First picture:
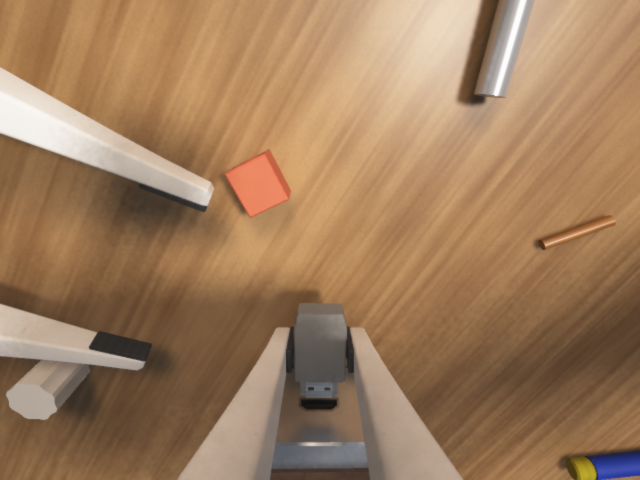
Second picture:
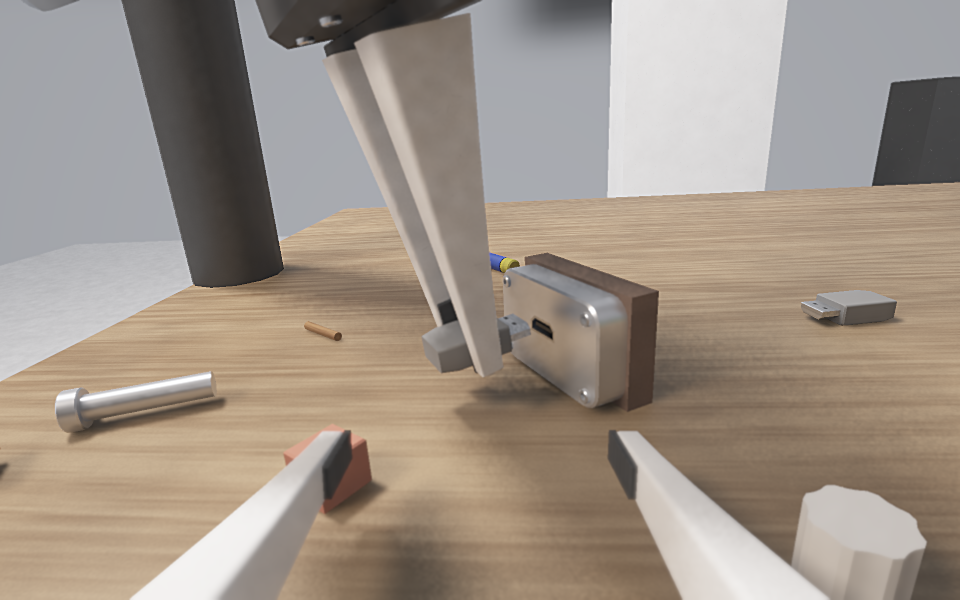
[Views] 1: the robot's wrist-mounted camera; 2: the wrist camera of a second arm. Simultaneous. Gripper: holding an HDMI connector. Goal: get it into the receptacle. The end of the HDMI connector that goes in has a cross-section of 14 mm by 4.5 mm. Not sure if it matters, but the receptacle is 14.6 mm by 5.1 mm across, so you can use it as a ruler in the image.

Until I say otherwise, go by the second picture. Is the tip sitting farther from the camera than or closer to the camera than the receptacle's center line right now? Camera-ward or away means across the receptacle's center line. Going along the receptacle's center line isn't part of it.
Closer
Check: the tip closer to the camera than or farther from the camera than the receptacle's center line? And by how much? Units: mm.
Closer, 2 mm
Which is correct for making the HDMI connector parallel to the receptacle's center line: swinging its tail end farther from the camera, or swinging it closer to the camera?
Closer
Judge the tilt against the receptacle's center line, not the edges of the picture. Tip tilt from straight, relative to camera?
3° toward the camera.
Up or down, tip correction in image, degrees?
Down 5°
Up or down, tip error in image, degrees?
Up 5°
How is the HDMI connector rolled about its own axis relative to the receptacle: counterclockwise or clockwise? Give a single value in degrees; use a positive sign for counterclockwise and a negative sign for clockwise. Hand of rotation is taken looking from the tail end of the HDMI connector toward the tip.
-1
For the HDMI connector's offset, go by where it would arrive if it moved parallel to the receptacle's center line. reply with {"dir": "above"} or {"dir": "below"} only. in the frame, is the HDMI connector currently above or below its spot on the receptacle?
{"dir": "above"}
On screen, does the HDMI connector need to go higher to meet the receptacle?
No
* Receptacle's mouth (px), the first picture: [319, 404]
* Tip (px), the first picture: [319, 394]
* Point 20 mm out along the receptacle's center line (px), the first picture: [319, 364]
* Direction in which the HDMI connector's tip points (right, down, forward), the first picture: [-0.02, 0.97, 0.26]
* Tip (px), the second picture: [520, 322]
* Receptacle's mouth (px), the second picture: [542, 327]
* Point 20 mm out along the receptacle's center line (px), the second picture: [495, 339]
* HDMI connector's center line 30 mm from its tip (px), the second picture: [446, 348]
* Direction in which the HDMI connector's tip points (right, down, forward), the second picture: [0.89, -0.29, 0.36]
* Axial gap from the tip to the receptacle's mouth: 9 mm
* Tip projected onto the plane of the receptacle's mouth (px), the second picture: [542, 317]
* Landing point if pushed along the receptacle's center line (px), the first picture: [318, 413]
